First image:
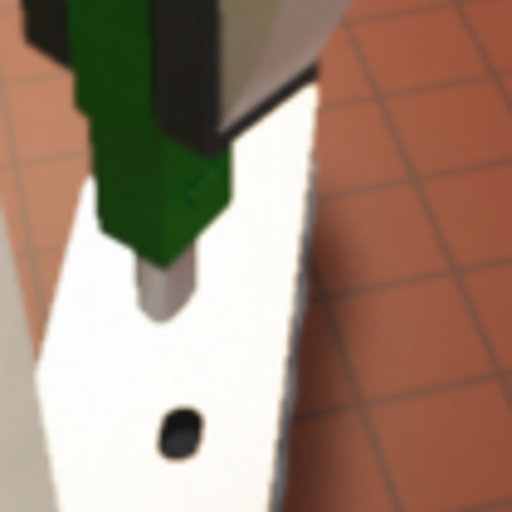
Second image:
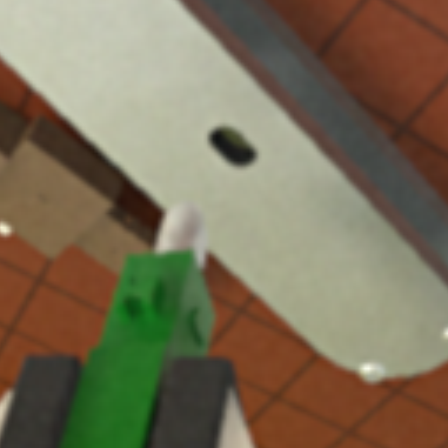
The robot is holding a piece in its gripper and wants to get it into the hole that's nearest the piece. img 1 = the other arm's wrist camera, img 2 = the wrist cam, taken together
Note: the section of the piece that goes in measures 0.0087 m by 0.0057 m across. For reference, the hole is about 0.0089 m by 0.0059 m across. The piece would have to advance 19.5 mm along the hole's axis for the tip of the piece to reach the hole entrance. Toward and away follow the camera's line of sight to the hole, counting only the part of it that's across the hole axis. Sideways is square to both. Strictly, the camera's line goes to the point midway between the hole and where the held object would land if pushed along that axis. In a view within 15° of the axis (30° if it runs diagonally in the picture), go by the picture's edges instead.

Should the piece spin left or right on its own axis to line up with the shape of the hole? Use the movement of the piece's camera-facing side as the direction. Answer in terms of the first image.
Right
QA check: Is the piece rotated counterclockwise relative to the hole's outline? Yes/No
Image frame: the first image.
No
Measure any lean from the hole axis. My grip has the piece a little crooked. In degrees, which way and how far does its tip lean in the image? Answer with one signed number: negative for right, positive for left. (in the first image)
3.3°
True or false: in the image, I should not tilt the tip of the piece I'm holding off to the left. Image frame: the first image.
True
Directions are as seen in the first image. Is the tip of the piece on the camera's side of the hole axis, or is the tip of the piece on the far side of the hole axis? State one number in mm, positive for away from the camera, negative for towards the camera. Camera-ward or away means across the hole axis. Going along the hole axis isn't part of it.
3
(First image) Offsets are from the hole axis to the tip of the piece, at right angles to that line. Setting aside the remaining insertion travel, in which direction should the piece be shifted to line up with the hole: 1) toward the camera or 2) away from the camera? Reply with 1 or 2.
1
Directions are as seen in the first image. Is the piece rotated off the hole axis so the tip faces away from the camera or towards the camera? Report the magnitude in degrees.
Away, 1.1 degrees
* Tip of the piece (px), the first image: (167, 307)
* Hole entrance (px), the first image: (180, 433)
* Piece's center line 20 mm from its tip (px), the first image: (164, 182)
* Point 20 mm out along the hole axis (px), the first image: (168, 323)
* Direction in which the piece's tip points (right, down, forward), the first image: [-0.02, 0.74, 0.68]
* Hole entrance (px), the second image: (232, 146)
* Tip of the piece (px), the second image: (190, 217)
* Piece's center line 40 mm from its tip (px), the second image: (134, 430)
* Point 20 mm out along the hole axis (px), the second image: (205, 230)
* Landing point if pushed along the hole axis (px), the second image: (218, 136)
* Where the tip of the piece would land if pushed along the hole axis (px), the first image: (179, 414)
